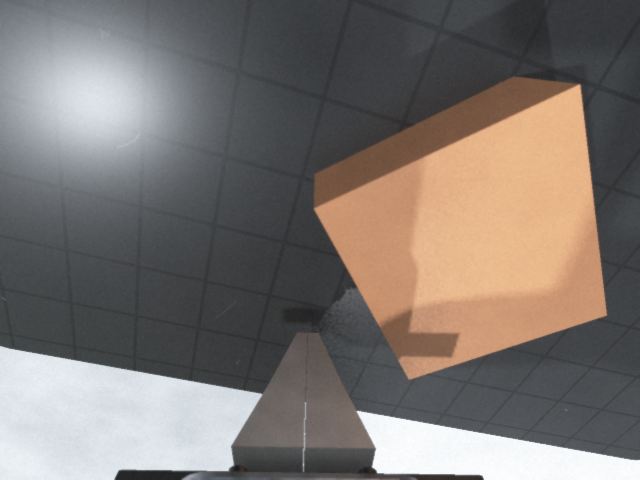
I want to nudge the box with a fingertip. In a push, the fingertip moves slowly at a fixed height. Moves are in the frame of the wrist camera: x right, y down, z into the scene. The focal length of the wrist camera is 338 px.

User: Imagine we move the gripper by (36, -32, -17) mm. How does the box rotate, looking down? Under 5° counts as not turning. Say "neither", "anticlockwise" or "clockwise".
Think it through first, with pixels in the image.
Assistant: The push goes from (307, 340) to (400, 269).
In the image, it goes mostly right.
The center of mass is at (456, 242). Projected to the push's height, it's at (450, 234).
The push's line passes through the center of mass.
Pushing right, through the center of mass, slides it with almost no turn.
Answer: neither
